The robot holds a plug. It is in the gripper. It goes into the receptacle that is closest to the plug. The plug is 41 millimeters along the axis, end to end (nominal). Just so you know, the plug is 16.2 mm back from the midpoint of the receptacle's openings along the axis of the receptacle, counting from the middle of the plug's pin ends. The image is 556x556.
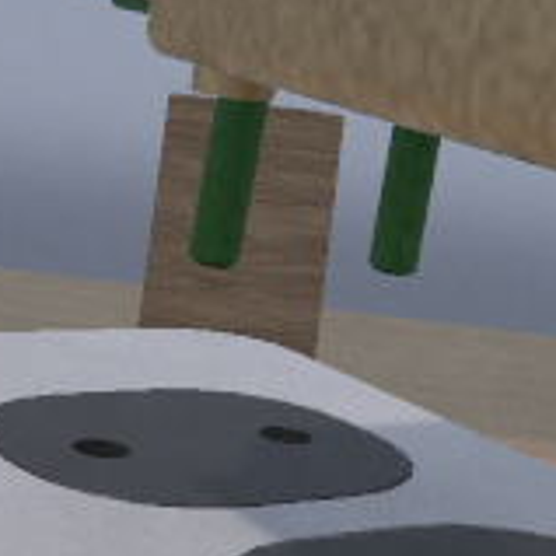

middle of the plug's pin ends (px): x=305, y=267
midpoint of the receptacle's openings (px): x=197, y=441
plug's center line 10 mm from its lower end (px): x=326, y=150
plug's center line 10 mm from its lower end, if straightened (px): x=319, y=148
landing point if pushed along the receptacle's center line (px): x=280, y=462
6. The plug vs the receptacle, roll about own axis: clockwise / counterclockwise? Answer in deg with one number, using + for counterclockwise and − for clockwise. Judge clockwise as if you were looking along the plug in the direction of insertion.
-1
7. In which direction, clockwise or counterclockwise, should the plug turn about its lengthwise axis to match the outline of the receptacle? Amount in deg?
counterclockwise, 1°
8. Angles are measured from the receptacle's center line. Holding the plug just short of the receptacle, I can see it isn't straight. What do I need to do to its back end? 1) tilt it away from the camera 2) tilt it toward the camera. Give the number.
1
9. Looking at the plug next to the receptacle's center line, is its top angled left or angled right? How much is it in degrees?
right, 3°
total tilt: 4°
